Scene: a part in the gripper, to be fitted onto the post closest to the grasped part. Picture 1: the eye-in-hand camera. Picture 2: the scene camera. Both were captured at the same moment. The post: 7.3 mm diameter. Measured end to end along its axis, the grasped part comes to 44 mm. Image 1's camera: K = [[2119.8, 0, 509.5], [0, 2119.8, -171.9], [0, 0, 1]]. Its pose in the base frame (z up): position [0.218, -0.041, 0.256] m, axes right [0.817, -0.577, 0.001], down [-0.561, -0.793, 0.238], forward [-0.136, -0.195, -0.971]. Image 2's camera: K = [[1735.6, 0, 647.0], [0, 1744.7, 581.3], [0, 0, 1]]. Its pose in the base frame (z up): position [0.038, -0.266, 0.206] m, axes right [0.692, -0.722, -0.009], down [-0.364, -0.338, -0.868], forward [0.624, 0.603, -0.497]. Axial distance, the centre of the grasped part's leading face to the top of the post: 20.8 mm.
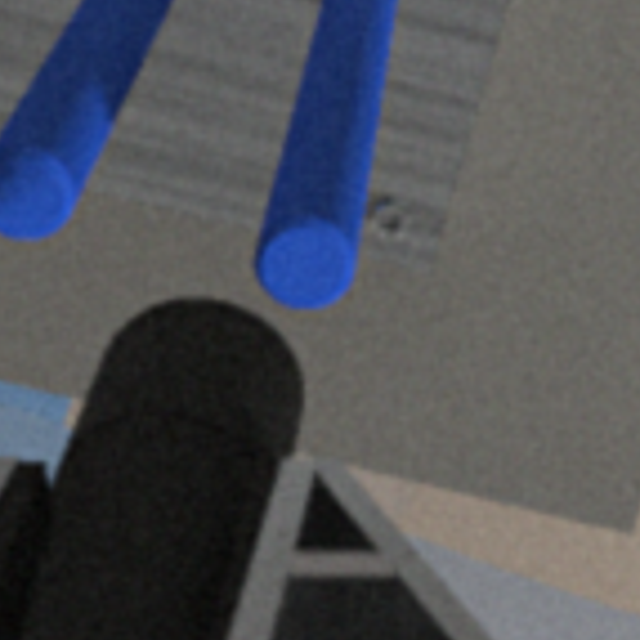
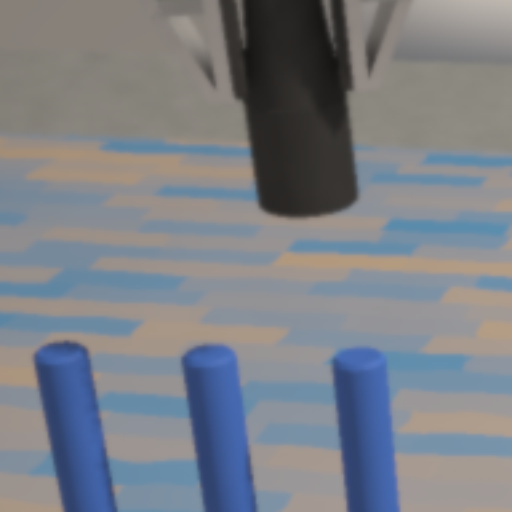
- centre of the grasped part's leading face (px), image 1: (201, 389)
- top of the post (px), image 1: (303, 267)
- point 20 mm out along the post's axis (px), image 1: (273, 407)
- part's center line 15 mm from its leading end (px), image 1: (157, 530)
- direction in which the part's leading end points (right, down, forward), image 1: [0.02, -0.26, 0.96]
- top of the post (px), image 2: (358, 355)
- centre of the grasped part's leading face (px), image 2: (309, 201)
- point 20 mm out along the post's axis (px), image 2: (344, 210)
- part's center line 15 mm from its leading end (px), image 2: (293, 84)
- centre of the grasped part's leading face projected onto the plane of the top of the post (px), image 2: (325, 353)
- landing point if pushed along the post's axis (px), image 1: (242, 244)

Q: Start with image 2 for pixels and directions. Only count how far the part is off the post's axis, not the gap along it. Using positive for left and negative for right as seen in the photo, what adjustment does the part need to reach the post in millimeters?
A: -4 mm

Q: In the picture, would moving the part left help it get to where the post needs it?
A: No

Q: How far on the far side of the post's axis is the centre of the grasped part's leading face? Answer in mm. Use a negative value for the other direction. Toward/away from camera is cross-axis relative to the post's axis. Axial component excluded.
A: 2

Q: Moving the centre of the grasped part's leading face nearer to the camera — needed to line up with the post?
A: yes

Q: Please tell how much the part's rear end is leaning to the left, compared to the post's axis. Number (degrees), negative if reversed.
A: 1

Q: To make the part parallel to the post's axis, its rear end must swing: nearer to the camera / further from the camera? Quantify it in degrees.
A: further, 1°
